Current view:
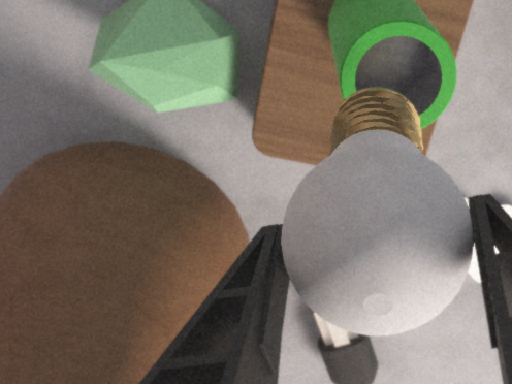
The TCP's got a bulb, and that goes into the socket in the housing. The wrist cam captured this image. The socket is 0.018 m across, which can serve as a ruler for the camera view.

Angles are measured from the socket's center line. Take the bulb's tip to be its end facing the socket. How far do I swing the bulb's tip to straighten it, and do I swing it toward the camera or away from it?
6°, away from the camera
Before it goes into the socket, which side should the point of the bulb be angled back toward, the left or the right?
It should be angled back toward the left.
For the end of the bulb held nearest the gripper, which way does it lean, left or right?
left
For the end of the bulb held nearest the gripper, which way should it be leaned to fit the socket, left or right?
right
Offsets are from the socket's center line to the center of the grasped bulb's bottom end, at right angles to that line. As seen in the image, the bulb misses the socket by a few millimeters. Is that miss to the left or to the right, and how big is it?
To the left, 7.3 mm
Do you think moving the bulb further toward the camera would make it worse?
No
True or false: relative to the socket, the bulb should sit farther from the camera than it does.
False
